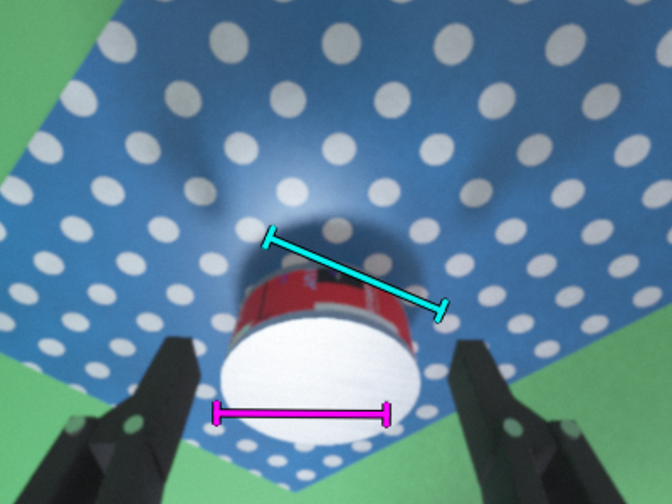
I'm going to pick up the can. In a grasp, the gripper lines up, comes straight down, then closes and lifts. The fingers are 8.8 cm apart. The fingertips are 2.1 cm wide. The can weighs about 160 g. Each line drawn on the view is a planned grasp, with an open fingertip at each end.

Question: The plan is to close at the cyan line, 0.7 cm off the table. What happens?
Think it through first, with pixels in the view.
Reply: Open fingertips: (269, 237) and (441, 310)
Way in: clear.
The fingers overlap it by 2.8 cm from their tips.
They meet a corner or a slope.
That's too steep for friction to hold.
Answer: It slips out as the fingers close.
